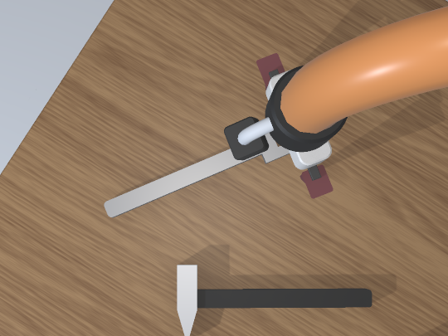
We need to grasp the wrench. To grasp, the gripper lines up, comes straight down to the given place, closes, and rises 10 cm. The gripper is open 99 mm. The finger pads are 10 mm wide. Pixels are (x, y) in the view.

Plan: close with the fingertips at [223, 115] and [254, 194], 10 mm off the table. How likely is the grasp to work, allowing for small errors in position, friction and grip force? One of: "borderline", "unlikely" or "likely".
borderline
